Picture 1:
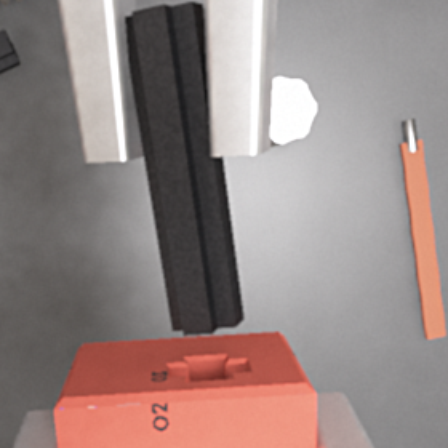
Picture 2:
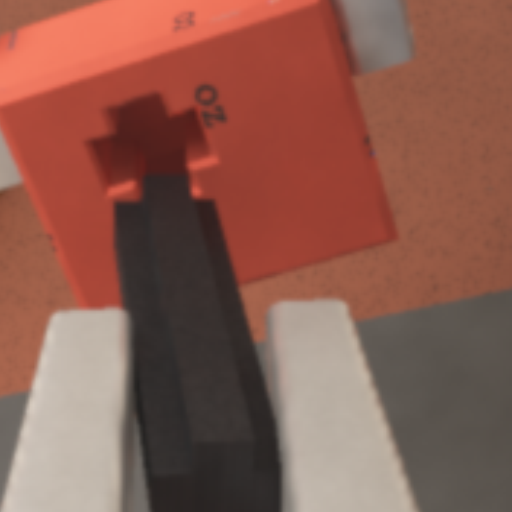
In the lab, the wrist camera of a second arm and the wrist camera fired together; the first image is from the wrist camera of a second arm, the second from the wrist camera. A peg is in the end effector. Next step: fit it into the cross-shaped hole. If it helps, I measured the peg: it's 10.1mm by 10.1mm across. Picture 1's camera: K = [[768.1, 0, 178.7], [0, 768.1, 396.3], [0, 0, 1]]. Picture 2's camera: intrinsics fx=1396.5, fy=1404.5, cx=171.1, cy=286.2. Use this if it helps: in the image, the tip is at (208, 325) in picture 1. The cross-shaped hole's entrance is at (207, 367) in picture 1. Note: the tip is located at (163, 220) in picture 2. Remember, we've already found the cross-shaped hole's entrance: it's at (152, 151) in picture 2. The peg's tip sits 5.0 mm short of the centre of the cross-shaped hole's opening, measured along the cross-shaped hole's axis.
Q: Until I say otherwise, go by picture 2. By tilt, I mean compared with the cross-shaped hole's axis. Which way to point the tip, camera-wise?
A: Toward the camera.

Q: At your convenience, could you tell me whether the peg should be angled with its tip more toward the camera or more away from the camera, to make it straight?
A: Toward

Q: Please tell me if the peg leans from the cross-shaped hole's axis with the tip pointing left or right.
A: left

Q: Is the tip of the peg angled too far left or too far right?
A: Too far left

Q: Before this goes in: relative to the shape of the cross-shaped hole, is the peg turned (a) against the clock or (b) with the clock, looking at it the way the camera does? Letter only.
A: b

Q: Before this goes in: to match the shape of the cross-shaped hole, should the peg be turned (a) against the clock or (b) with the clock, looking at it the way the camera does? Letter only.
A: a

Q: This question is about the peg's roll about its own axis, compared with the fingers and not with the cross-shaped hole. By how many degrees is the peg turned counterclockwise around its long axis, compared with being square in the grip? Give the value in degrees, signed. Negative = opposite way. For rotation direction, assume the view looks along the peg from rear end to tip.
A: -5

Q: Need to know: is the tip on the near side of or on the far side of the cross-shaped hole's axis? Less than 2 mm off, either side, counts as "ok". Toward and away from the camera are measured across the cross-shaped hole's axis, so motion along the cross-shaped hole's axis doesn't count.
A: far side
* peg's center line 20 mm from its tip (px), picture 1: (188, 190)
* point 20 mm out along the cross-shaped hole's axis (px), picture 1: (201, 229)
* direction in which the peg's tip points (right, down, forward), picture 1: [0.15, 0.93, 0.33]
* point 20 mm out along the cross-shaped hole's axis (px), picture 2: (151, 253)
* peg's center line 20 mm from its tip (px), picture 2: (185, 327)
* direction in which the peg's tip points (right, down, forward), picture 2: [-0.10, -0.51, 0.85]
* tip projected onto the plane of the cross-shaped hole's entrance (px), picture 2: (163, 196)
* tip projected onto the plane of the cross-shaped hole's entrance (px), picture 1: (209, 357)
